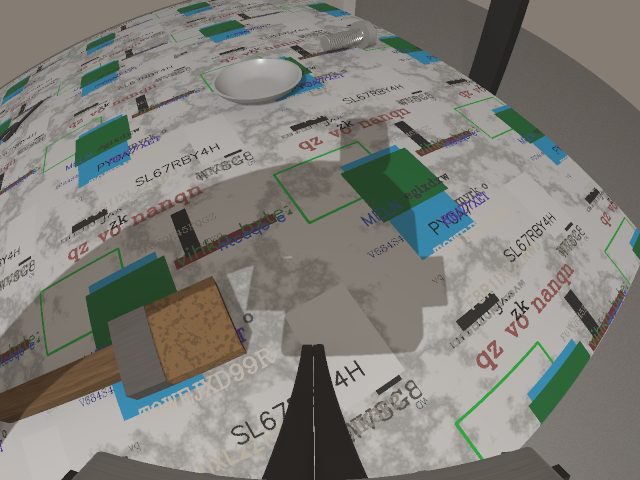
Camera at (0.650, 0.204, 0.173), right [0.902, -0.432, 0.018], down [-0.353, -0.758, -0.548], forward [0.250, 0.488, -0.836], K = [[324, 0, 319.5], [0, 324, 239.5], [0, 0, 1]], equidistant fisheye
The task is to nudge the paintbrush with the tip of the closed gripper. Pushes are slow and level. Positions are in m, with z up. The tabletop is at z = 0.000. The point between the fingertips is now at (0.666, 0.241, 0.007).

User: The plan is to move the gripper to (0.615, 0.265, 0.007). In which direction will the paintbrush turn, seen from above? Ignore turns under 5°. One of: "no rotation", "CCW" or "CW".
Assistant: no rotation
